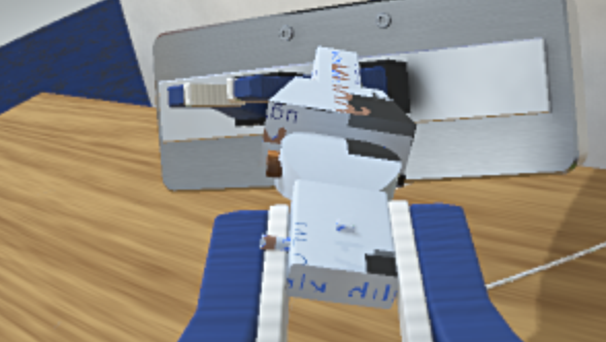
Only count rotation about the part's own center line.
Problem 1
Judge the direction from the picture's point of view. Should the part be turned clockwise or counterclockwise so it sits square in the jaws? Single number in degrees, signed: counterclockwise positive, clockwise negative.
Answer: 12
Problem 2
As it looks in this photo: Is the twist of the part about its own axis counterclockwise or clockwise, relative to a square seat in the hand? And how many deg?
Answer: Clockwise, 12 degrees
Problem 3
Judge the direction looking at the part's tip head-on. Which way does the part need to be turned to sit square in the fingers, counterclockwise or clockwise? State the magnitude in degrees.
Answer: Clockwise, 12 degrees
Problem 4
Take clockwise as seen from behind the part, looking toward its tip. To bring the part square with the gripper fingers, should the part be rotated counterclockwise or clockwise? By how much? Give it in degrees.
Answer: Counterclockwise, 12 degrees
